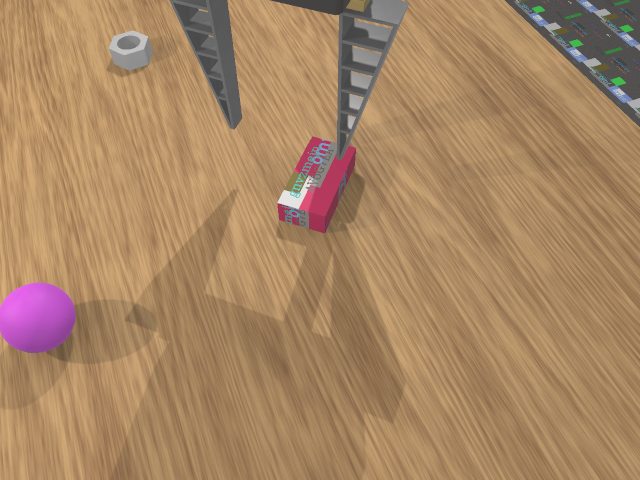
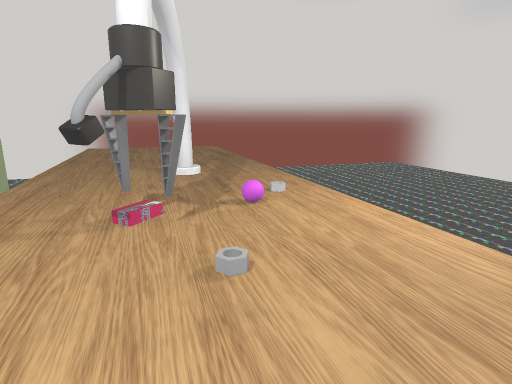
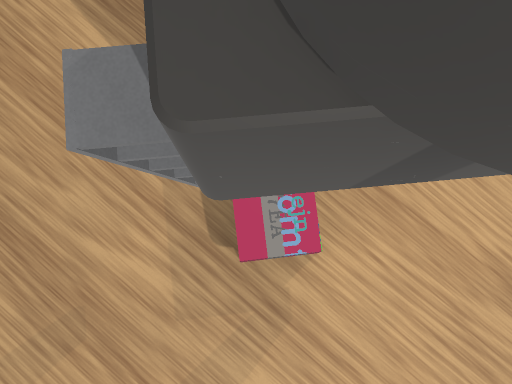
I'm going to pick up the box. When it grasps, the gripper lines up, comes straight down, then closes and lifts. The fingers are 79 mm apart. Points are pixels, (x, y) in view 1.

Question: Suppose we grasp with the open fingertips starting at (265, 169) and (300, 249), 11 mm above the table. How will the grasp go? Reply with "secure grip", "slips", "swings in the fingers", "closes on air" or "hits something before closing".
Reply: slips
